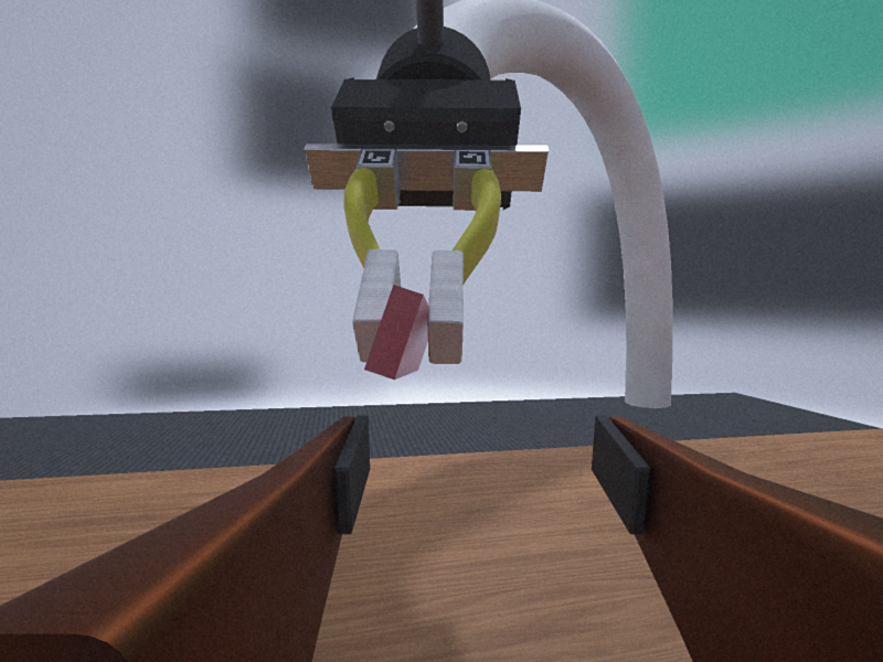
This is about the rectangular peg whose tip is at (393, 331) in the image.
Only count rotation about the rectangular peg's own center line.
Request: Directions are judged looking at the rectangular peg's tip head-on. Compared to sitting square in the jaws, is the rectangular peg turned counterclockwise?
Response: No
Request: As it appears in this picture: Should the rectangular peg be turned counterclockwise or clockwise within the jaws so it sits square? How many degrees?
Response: Counterclockwise, 18°
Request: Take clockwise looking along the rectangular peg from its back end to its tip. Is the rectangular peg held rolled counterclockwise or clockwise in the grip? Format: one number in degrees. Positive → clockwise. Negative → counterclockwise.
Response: -18
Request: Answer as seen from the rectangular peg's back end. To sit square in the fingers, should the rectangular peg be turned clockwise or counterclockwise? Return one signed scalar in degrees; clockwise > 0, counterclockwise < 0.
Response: 18
